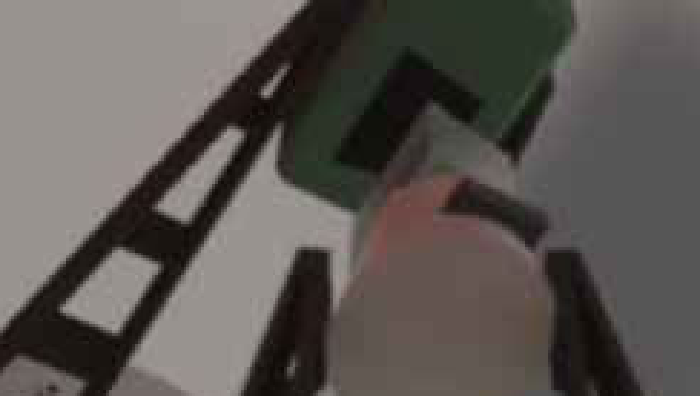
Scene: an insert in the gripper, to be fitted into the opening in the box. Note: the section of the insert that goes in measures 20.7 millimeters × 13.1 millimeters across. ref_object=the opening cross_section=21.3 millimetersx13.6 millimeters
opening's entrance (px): (410, 126)
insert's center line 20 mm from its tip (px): (436, 274)
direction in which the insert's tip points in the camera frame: [0.02, -0.48, 0.88]
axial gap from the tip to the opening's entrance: 11.8 mm
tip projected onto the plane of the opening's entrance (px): (433, 128)

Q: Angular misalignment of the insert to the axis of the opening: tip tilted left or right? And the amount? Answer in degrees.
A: 0°

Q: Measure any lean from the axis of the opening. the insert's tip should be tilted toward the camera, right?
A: yes

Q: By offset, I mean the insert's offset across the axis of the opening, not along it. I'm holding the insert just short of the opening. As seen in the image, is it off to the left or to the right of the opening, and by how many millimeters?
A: To the right, 3.1 mm
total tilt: 3°
